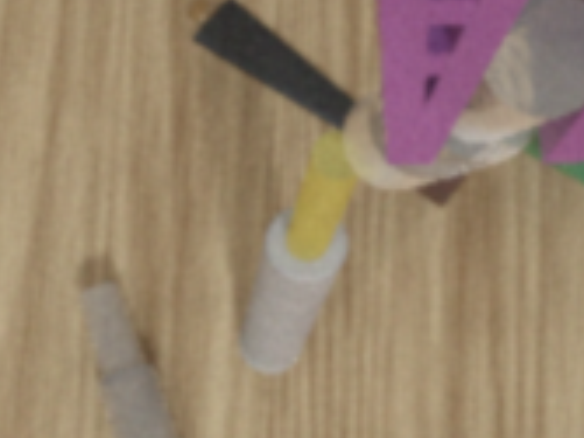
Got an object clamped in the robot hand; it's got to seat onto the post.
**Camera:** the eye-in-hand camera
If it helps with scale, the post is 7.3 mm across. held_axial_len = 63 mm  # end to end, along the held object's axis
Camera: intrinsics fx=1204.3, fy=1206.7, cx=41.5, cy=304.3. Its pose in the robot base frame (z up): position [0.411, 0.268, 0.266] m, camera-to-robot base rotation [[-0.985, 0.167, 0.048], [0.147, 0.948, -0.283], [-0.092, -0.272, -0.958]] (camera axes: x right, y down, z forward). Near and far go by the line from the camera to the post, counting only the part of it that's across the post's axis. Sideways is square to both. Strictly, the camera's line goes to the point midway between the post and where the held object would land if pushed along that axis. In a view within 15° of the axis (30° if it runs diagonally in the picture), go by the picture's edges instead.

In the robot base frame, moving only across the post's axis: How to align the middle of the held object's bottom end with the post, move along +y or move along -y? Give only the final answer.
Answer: -y

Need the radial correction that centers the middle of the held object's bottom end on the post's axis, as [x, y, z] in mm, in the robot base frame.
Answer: [5.9, -2.1, 0.0]

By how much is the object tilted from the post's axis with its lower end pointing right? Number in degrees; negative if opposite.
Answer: -6

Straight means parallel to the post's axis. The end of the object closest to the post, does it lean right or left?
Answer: It leans left.

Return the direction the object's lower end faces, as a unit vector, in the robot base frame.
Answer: [-0.06, -0.30, -0.95]

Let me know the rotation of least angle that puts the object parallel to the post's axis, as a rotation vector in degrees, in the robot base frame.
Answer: [17, -4, 0]

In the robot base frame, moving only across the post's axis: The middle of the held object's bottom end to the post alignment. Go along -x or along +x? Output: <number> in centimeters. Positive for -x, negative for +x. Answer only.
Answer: -0.59

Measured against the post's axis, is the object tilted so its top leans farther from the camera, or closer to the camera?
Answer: Closer

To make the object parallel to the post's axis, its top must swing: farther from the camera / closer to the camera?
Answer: Farther

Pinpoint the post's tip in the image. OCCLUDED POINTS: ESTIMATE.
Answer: [338, 155]

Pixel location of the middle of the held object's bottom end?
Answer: [396, 137]

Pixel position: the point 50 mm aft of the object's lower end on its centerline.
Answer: [500, 79]

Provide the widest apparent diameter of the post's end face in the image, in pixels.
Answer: 54 px

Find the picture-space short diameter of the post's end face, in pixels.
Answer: 48 px

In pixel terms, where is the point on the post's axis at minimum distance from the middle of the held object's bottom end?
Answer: [347, 130]

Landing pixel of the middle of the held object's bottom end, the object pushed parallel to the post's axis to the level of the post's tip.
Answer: [384, 162]
